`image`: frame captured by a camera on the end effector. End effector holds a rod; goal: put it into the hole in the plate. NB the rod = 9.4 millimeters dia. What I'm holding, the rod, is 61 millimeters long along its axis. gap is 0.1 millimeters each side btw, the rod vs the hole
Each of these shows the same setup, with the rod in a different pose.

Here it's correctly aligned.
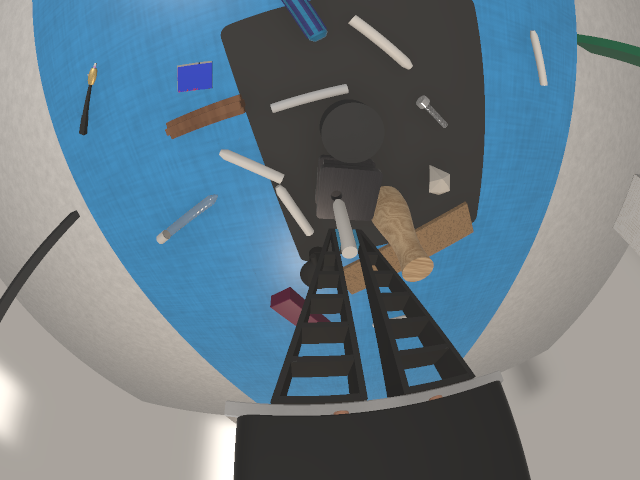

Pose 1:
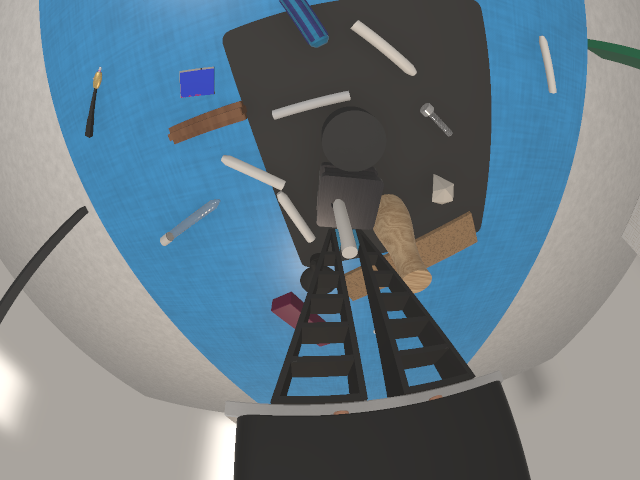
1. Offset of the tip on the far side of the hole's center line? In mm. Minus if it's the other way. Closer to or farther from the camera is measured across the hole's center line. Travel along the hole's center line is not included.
-5.1

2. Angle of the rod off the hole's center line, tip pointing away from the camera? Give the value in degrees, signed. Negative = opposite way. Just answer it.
-1

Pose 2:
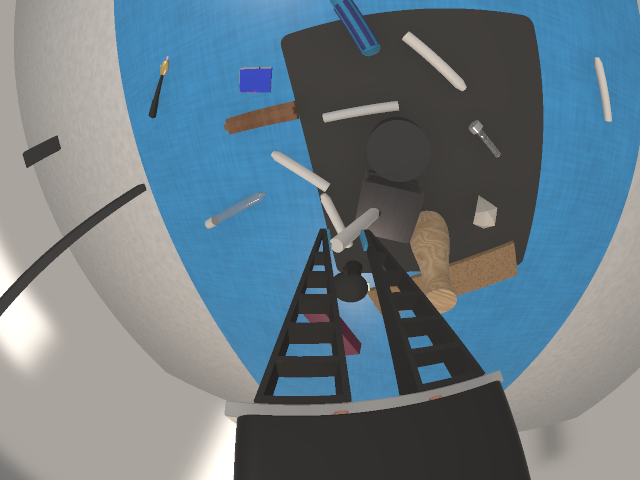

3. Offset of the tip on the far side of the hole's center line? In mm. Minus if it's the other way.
-3.9

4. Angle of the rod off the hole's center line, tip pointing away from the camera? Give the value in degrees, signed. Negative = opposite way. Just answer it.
+4

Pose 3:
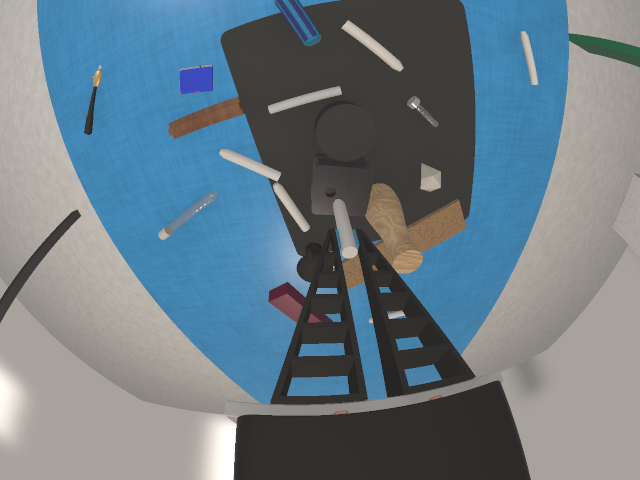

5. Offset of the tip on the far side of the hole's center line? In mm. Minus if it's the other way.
-1.6

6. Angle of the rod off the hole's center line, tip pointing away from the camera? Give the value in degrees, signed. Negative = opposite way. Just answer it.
0

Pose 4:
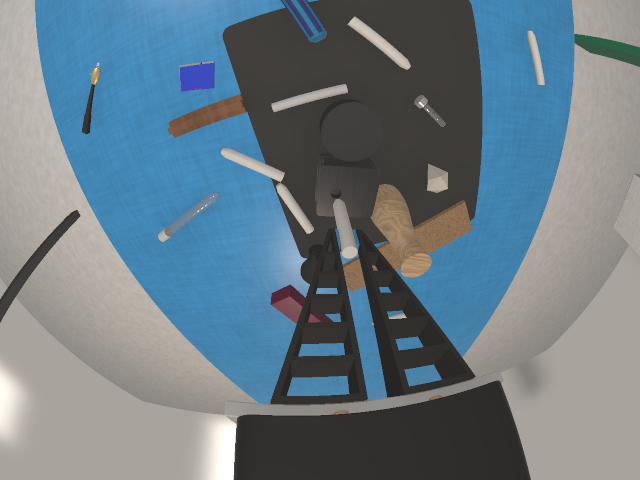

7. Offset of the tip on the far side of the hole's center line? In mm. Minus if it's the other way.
-0.1

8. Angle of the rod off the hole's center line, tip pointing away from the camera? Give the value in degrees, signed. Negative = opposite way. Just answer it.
0

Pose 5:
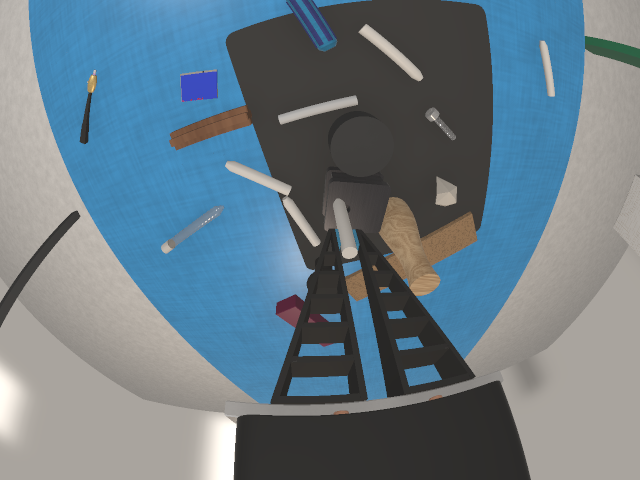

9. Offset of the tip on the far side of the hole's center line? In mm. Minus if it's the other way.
-10.7

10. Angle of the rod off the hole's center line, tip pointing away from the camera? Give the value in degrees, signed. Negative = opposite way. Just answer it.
0

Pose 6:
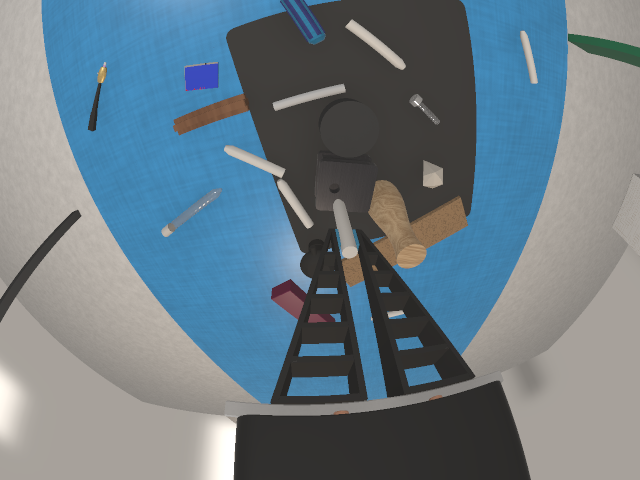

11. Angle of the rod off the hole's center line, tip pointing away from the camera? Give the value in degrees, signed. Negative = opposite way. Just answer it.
0

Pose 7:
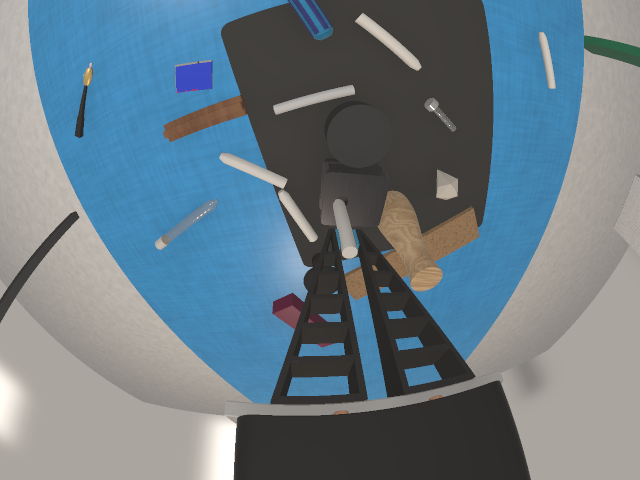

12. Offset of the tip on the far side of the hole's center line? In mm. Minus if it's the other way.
-1.0

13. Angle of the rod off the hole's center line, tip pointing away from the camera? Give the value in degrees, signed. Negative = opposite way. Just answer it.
0
